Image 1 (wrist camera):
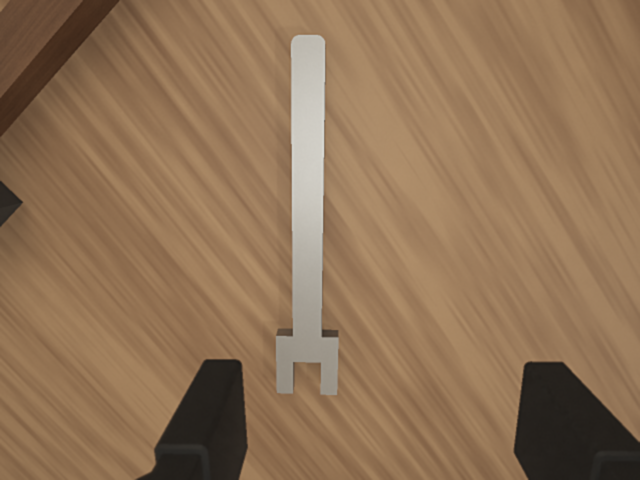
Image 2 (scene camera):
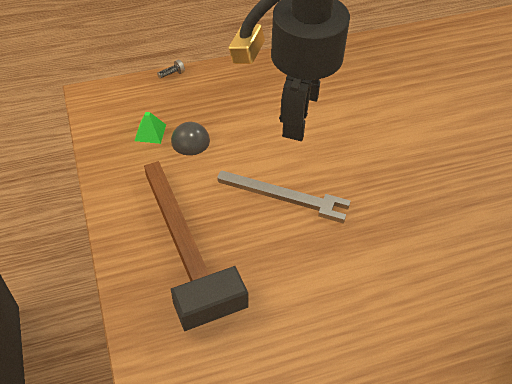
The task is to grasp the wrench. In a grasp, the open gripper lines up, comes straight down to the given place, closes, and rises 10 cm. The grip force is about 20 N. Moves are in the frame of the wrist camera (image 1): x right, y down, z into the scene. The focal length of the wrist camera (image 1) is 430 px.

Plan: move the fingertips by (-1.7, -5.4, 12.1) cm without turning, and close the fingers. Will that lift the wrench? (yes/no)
yes

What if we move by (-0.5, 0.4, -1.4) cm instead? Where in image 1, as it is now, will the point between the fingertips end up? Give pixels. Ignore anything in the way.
(363, 453)

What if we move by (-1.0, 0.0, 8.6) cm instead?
(328, 331)

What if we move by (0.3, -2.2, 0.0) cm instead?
(390, 313)

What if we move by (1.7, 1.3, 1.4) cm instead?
(436, 433)

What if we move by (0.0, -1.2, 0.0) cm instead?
(379, 357)
